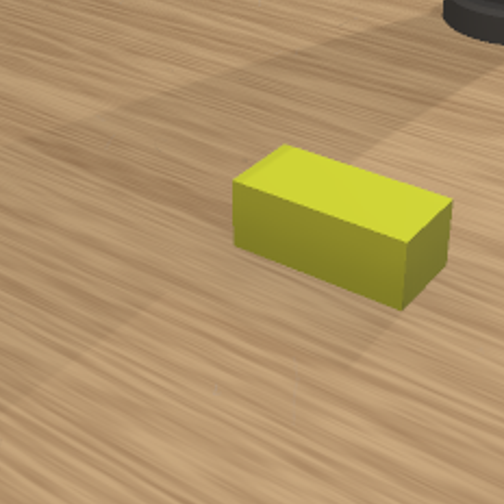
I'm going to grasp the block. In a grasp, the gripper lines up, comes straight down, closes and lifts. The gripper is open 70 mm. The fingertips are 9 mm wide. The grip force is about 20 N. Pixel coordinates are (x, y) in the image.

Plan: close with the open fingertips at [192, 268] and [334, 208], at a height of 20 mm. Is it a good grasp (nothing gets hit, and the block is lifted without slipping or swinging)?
No.
